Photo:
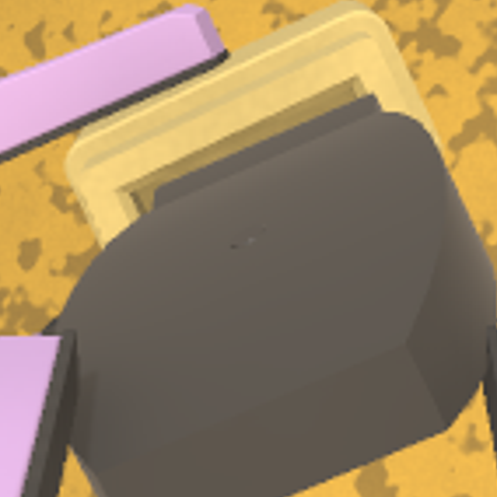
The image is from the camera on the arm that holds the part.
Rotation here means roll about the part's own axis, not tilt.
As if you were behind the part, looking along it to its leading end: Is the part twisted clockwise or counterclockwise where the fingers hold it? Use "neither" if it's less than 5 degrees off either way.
Counterclockwise

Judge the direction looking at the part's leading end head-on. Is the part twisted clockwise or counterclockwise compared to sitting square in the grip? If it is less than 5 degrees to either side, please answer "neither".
Clockwise

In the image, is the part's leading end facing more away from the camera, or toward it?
Away

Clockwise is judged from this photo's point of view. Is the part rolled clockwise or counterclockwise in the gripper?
Counterclockwise
